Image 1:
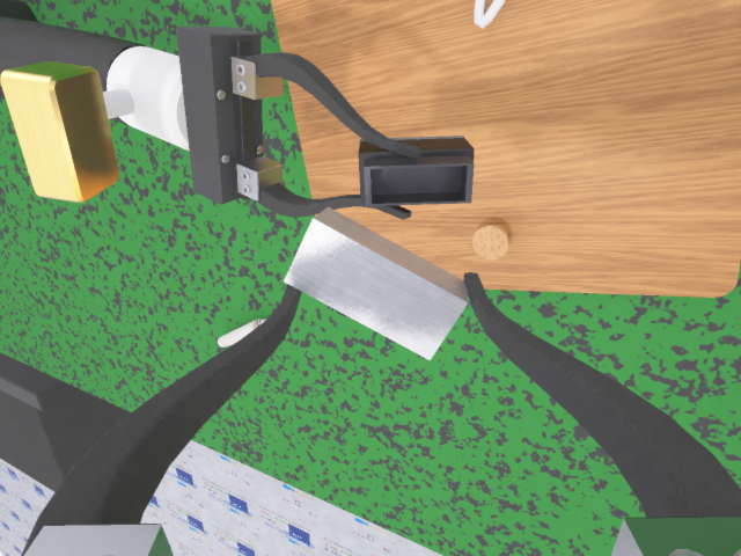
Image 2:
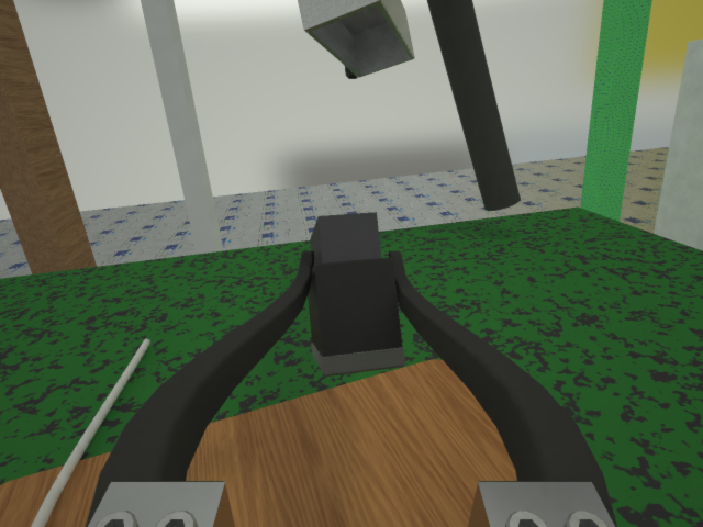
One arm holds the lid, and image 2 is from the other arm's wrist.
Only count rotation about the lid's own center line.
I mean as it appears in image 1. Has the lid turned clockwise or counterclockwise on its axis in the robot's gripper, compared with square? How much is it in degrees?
Clockwise, 29°

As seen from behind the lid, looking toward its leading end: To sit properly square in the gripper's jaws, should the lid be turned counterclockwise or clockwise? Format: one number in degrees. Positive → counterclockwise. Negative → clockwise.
29

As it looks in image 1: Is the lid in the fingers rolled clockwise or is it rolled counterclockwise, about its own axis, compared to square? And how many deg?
Clockwise, 29°

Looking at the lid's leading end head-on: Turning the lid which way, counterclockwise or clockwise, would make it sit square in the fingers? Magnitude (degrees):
Clockwise, 29°
